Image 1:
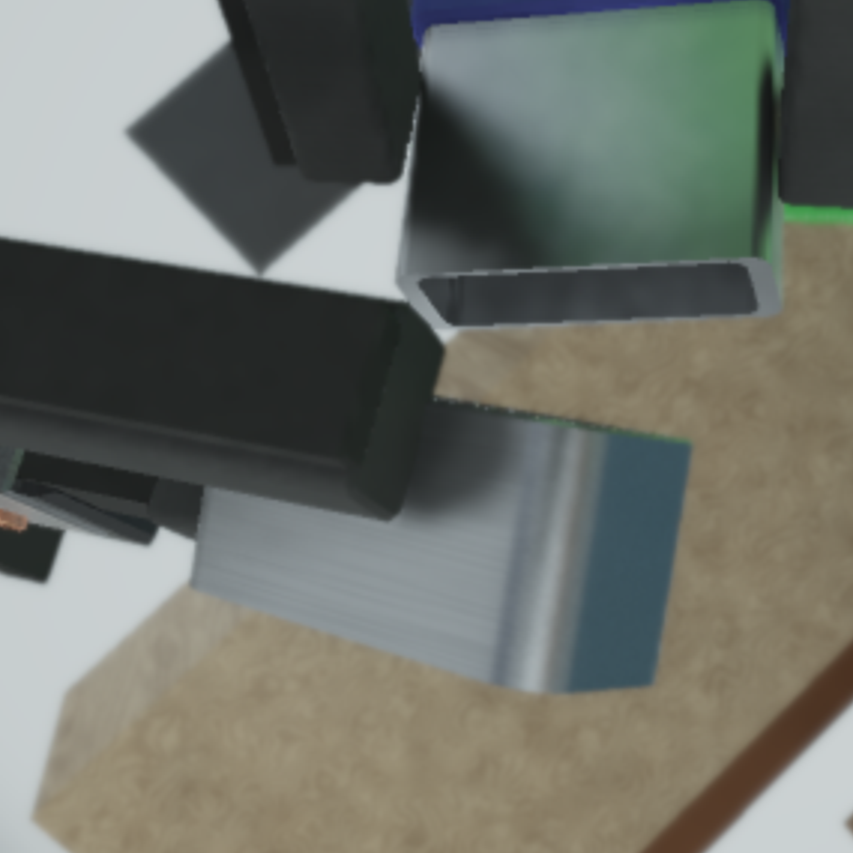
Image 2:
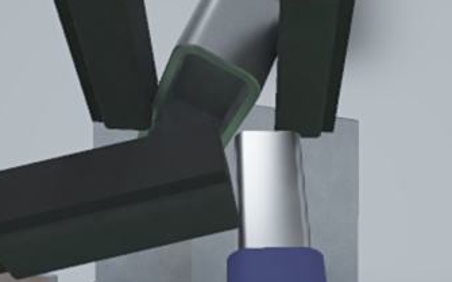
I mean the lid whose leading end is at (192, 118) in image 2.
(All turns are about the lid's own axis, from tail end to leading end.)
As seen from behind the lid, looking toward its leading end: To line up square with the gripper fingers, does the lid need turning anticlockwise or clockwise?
clockwise

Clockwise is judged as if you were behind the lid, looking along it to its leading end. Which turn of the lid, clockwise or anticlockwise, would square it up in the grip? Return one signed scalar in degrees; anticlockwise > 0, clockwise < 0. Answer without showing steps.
-21
